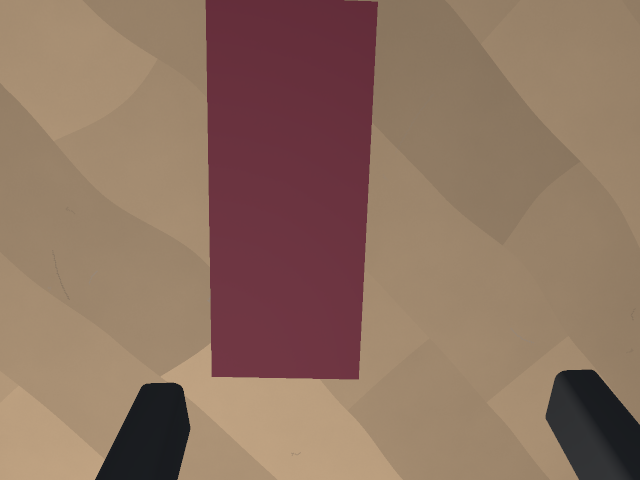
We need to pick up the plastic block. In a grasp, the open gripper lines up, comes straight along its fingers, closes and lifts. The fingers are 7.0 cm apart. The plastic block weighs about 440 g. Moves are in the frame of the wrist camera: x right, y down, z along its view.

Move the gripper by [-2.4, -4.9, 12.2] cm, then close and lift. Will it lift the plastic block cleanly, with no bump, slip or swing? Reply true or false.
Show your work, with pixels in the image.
Open fingertips: [204, 201] and [368, 196]
Their height above the table: 3.3 cm
Way in: clear.
The fingers overlap it by 2.3 cm from their tips.
Width at the pads: 6.2 cm
Once gripped, the pads press on it head-on.
Weight: about 440 g
Center of mass: [290, 194]
The pads can hold that.
Answer: true
